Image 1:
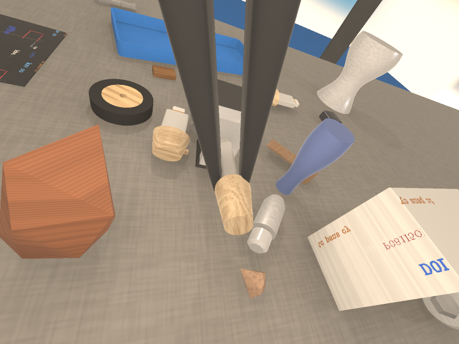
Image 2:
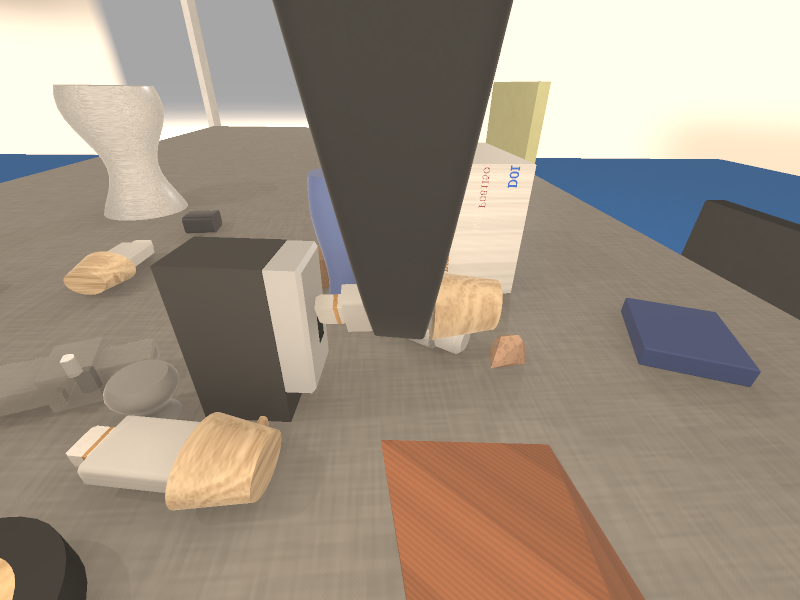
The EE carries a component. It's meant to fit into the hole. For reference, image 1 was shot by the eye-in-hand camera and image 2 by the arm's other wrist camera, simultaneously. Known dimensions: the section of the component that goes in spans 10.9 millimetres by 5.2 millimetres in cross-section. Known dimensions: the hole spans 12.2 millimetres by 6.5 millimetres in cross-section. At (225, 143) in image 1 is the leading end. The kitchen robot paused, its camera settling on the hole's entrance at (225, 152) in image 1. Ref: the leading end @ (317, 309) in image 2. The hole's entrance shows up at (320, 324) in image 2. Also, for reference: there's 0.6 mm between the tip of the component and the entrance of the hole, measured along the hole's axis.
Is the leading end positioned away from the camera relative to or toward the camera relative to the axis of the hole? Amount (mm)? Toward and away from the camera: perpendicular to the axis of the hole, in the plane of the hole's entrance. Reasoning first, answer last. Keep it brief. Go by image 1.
Image 1: leading end at (225, 143), hole at (225, 152)
Image 2: leading end at (317, 309), hole at (320, 324)
Let g be the gap along the axis, d the offset away from image 1's camera, and s the offset to the right in image 1
s ≈ 0.1 mm
In image 1 it looks -5.7 mm out along the axis: 0.72 g + 0.69 d = -5.7
In image 2 it looks -1.1 mm out along the axis: 0.97 g + 0.2 d + 0.13 s = -1.1
Solving: g = 0.7 mm, d = -9.0 mm
So: 9.0 mm toward
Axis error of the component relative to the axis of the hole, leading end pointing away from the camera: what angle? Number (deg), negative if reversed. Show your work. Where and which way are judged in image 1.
Leading end at (225, 143)
50 mm back along its center line: (236, 209)
If it were straight, that would be at (229, 211)
The difference has a component of 0.5 px toward the camera
At about 0.92 px/mm, that's 0.5 / 0.92 = 0.5 mm
Its back end leans asin(0.5 / 50) = 1° that way, so its leading end points away from the camera
So: 1
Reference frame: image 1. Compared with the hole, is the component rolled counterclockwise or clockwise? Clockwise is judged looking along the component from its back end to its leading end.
counterclockwise
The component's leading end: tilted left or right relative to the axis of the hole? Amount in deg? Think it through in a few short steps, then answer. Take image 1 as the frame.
Leading end at (225, 143)
50 mm back along its center line: (236, 209)
If it were straight, that would be at (229, 211)
The difference has a component of 6.7 px right
At about 1.93 px/mm, that's 6.7 / 1.93 = 3.5 mm
Its back end leans asin(3.5 / 50) = 4° that way, so its leading end points left
So: 4° left
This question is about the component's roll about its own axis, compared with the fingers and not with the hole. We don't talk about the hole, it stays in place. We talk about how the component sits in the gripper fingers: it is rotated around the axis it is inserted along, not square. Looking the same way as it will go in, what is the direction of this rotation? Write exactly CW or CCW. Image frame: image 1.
CCW
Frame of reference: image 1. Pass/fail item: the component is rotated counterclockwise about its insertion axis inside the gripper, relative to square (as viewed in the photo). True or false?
True
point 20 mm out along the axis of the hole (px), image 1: (227, 174)
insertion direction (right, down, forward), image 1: [-0.06, -0.78, 0.62]
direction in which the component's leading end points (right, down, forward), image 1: [-0.12, -0.77, 0.63]
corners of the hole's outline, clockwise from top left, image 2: (320, 305), (324, 333), (319, 344), (316, 315)
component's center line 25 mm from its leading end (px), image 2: (392, 308)
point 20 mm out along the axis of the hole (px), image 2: (376, 327)
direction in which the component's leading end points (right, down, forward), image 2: [-1.00, 0.03, -0.01]
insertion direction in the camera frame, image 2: [-1.00, -0.04, 0.02]
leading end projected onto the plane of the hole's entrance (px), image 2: (315, 309)
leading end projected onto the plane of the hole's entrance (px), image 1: (225, 143)
